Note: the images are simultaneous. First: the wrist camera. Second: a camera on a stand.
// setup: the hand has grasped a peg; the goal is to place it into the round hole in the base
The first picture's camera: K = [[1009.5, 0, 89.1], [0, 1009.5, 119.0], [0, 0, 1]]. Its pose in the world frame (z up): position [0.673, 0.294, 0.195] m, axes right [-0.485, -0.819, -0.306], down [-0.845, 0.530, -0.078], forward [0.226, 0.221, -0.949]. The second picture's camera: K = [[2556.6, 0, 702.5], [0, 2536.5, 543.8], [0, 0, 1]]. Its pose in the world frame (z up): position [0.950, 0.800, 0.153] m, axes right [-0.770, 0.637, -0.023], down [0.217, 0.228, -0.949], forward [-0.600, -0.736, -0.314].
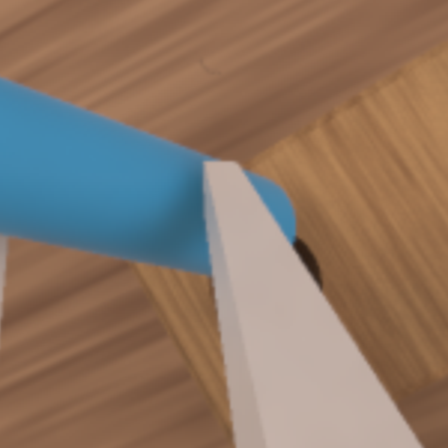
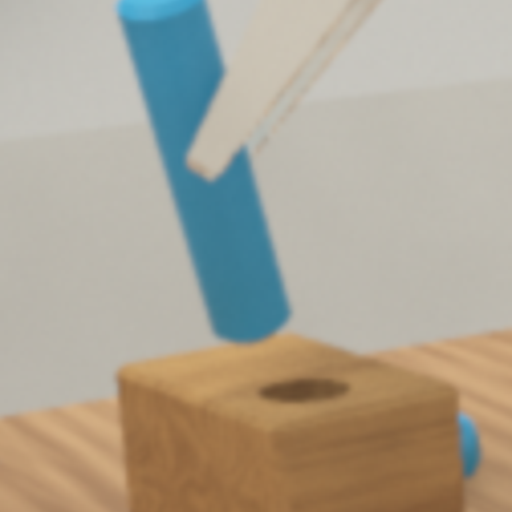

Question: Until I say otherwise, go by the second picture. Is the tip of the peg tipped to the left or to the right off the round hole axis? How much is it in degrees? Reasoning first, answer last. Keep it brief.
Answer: Tip at [253, 326]
50 mm back along its center line: [196, 126]
If it were straight, that would be at [234, 96]
The difference has a component of 39.7 px to the left
At about 4.89 px/mm, that's 39.7 / 4.89 = 8.1 mm
Its rear end leans asin(8.1 / 50) = 9° that way, so its tip points to the right
Final answer: right, 9°
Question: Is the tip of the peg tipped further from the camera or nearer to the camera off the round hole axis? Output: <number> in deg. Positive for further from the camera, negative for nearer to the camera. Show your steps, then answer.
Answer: If it were straight, the peg would be seen about 77° from end-on
It's seen about 58° from end-on
Its rear end leans 77 - 58 = 19° nearer to the camera, so its tip points further from the camera
Final answer: 19
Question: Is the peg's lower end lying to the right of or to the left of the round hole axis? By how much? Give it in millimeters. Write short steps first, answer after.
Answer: Tip at [253, 326], round hole at [304, 390]
Gap along the axis ≈ 15.0 mm
Pushed straight in, it lands at [258, 393]
Its miss has a component of 45.5 px to the left
Scale that way ≈ 4.62 px/mm
Offset = 45.5 / 4.62 = 9.8 mm
Final answer: left, 9.8 mm
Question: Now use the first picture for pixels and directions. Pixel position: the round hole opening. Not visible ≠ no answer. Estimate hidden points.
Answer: [264, 282]
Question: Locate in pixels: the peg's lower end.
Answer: [251, 229]
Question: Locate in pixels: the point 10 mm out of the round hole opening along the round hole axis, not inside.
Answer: [255, 287]
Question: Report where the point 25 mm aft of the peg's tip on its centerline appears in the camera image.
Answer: [171, 206]
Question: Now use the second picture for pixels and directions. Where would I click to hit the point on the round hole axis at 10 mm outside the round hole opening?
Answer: [300, 346]
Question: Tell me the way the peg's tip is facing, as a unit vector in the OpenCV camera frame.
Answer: [0.12, 0.77, 0.62]
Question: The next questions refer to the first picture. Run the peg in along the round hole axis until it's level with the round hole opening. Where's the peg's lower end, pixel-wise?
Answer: [264, 227]
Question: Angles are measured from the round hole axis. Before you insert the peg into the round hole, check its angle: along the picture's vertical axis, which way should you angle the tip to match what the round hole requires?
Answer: Up
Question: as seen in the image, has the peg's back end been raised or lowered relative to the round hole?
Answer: it's been raised.
